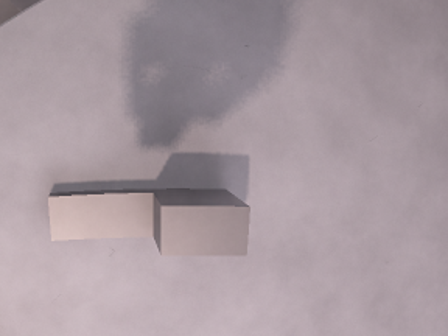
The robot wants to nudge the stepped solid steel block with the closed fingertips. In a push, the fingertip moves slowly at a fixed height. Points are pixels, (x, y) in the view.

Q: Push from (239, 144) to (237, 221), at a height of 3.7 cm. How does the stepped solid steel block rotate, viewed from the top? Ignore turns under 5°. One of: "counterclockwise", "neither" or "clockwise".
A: clockwise
